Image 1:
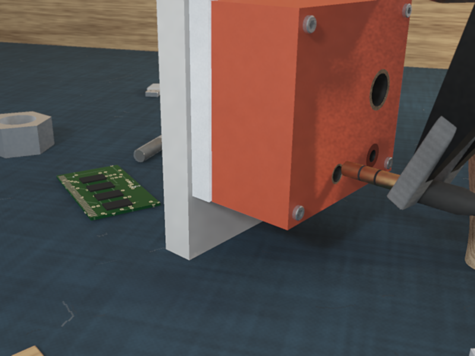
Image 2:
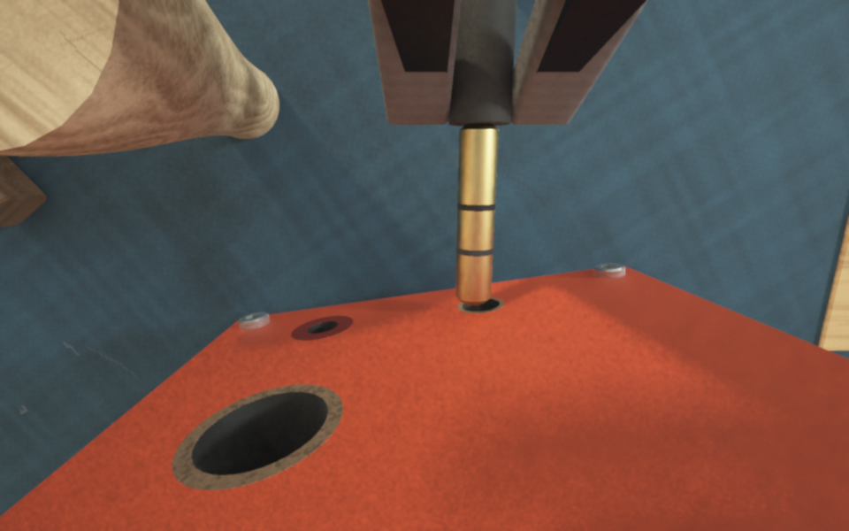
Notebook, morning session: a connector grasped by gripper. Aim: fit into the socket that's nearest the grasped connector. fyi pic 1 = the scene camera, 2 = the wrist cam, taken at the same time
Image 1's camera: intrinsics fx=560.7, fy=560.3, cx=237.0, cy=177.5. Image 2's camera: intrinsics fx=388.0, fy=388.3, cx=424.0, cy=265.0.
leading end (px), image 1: (344, 167)
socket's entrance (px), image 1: (337, 173)
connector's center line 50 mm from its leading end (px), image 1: (460, 201)
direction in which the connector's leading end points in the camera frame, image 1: [-0.66, -0.24, 0.71]
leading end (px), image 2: (472, 300)
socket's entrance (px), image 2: (480, 305)
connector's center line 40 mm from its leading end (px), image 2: (481, 54)
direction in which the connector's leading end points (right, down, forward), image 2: [0.00, 0.96, 0.27]
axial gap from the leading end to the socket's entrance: 2 mm
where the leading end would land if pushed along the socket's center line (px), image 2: (474, 311)
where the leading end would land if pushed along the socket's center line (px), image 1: (340, 166)
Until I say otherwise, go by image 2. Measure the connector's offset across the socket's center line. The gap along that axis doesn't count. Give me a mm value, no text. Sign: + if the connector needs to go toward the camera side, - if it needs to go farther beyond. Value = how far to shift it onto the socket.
-3
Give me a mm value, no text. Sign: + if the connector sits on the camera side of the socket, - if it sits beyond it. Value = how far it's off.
3
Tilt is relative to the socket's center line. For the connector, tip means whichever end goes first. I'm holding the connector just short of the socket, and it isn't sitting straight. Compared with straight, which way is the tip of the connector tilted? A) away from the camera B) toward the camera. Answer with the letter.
A
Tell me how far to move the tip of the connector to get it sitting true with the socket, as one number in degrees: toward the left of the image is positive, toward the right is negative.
-8°
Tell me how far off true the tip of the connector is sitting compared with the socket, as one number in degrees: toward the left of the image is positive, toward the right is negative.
8°
